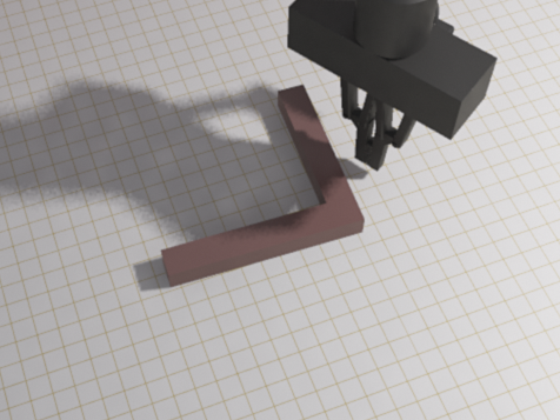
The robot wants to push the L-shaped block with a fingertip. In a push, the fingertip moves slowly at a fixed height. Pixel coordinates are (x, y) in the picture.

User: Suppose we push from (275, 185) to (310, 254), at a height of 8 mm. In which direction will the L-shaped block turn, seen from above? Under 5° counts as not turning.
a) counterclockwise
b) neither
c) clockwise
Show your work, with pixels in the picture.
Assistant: In the picture, it goes mostly down.
The center of mass is at (286, 199).
The push's line passes through the center of mass.
Pushing down, through the center of mass, slides it with almost no turn.
Answer: b
